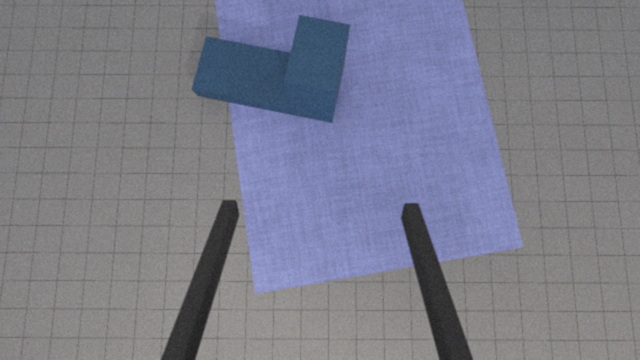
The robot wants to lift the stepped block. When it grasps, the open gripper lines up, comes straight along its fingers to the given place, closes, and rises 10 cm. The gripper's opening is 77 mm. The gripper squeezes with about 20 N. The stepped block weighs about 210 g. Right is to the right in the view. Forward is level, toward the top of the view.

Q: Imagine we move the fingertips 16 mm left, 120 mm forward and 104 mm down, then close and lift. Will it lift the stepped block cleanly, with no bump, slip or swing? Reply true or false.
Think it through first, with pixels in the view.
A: Open fingertips: (255, 70) and (346, 71)
Their height above the table: 40 mm
Way in: clear.
The fingers overlap it by 46 mm from their tips.
Width at the pads: 44 mm
Once gripped, the pads press on it about 5° from head-on.
Weight: about 210 g
Center of mass: (293, 75)
The pads can hold that.
Answer: true

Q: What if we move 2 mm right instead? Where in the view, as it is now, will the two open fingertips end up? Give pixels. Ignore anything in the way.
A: (243, 207) and (407, 209)

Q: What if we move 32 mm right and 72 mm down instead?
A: (310, 211) and (421, 213)

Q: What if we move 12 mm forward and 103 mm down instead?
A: (272, 197) and (368, 199)

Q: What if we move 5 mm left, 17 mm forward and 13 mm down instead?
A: (236, 175) and (384, 177)

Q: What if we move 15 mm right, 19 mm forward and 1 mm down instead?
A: (272, 167) and (432, 170)

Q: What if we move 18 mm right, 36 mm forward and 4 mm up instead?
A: (277, 131) and (440, 134)

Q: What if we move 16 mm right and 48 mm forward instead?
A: (273, 109) and (430, 111)

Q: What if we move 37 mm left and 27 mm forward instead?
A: (163, 150) and (322, 152)
